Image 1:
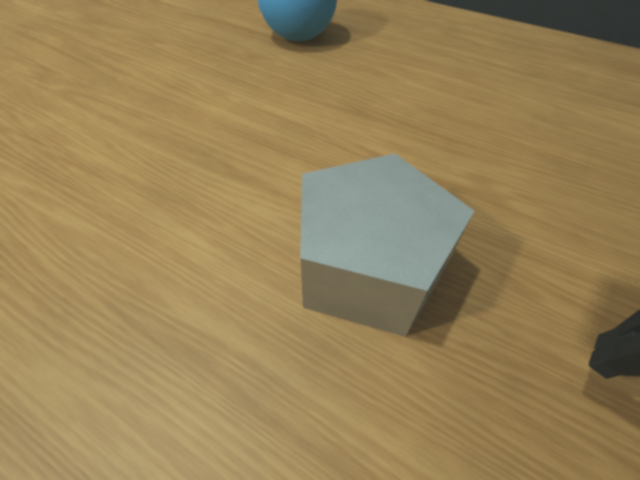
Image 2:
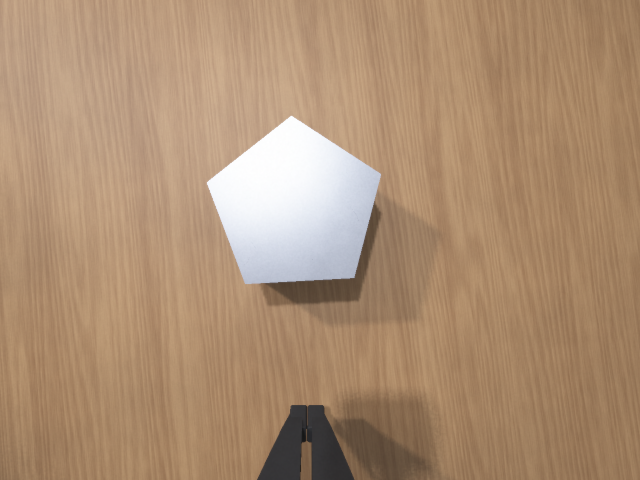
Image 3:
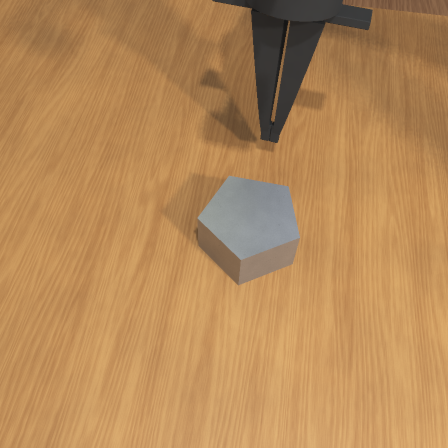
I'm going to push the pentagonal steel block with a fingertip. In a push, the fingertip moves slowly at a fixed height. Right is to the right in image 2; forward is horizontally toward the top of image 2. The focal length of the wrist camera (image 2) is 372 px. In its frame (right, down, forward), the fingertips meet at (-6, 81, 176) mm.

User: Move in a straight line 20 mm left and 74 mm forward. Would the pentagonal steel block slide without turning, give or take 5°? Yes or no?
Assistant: No

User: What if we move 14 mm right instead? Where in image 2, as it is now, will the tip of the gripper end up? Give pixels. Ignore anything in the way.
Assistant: (335, 411)

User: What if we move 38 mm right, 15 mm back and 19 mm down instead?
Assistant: (379, 425)
